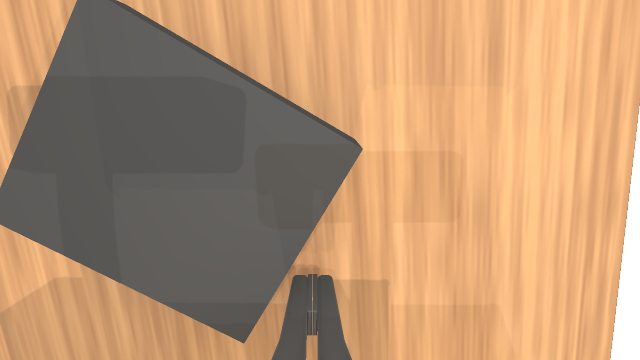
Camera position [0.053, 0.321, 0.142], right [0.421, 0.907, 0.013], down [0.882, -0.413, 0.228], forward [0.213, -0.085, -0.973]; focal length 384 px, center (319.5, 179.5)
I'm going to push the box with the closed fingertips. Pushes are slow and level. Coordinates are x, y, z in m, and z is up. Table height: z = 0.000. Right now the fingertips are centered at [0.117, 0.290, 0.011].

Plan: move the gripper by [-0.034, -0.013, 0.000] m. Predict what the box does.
It slides along with almost no turn.
